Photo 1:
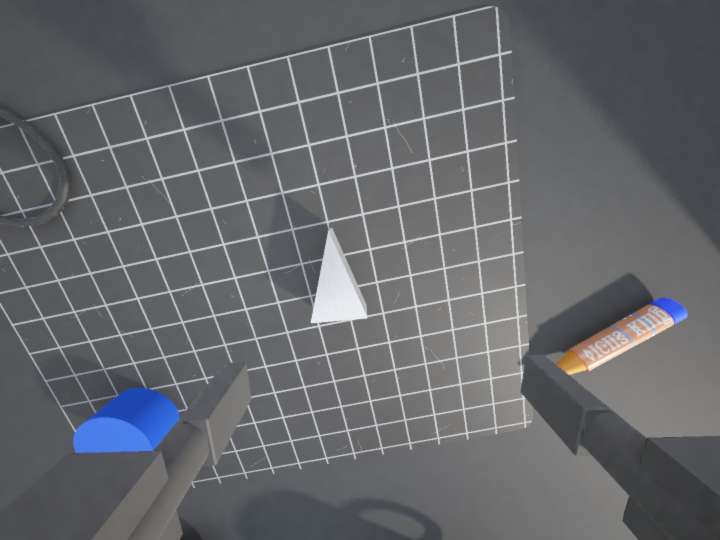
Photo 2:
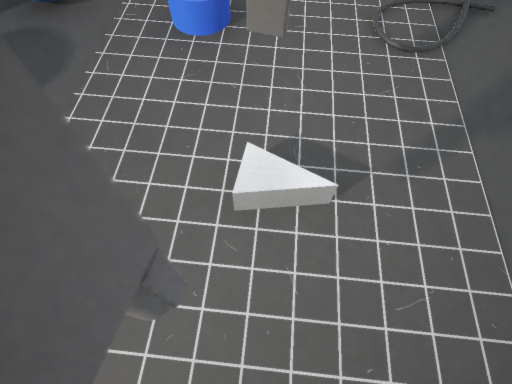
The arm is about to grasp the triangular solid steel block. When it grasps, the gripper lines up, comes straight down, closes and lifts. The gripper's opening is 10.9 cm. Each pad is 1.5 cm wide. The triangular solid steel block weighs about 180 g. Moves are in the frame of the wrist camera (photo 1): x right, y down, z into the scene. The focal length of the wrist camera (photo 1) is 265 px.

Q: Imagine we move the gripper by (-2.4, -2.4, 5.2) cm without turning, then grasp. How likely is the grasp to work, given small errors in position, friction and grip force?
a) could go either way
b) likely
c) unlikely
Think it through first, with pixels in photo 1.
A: Open fingertips: (246, 303) and (429, 298)
Their height above the table: 2.7 cm
Way in: clear.
Between the pads: nothing. They close 0.4 cm short of it.
Answer: c

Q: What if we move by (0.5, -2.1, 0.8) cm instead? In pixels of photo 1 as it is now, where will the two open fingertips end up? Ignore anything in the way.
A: (269, 324) and (523, 318)

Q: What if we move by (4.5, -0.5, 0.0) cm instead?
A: (362, 369) and (635, 362)

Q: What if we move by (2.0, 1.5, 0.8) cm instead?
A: (305, 407) and (557, 400)

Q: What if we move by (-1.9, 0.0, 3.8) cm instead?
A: (243, 351) and (444, 346)

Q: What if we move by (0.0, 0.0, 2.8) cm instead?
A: (272, 357) and (488, 352)

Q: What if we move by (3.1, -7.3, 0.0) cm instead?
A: (328, 197) and (600, 191)

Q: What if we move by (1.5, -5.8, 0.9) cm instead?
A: (293, 238) and (544, 232)
